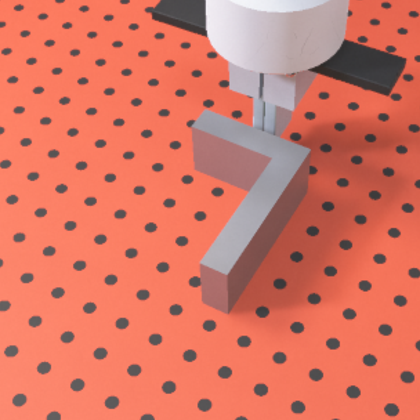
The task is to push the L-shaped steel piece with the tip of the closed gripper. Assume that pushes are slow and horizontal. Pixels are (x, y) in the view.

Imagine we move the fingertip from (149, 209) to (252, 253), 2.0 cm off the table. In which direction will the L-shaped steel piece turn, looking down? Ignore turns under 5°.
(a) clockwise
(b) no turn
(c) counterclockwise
c
